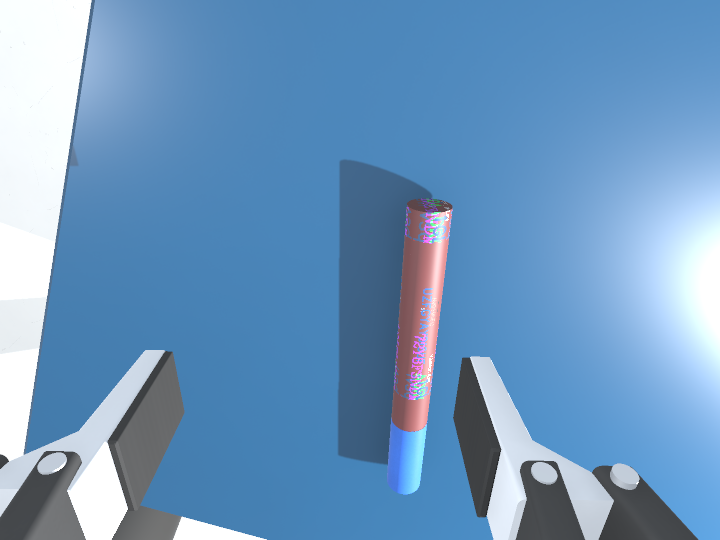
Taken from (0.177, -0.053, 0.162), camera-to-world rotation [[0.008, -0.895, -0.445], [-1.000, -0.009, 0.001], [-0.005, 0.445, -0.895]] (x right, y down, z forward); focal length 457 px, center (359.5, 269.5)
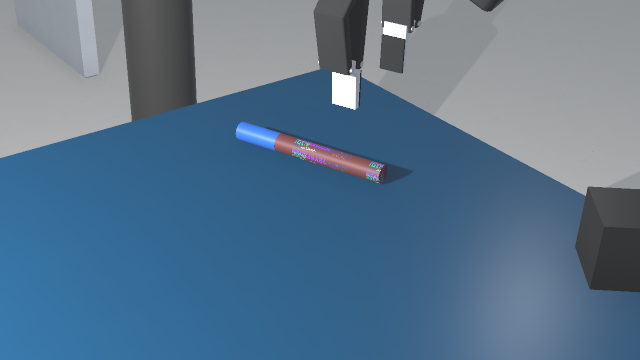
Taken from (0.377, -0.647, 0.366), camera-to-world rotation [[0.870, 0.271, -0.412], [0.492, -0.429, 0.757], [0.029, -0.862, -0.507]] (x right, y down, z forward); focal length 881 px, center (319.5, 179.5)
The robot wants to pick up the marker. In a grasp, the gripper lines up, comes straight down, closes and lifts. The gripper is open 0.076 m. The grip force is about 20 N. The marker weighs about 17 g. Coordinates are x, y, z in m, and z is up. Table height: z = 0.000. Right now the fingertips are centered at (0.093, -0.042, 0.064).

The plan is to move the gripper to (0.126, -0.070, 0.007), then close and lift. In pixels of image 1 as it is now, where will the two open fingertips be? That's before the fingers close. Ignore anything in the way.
(299, 200) and (514, 205)

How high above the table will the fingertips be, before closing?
0.007 m

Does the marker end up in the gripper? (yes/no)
yes

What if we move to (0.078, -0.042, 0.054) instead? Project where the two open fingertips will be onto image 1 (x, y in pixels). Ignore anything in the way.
(200, 395) and (445, 400)

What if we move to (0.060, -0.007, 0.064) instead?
(81, 464) and (330, 469)

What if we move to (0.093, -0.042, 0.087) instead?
(144, 446) and (475, 453)

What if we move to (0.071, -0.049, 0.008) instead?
(254, 332) and (441, 336)

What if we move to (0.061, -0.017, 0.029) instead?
(159, 383) and (362, 388)

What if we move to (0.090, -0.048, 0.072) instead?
(194, 407) and (484, 413)

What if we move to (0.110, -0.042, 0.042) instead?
(197, 286) and (449, 291)
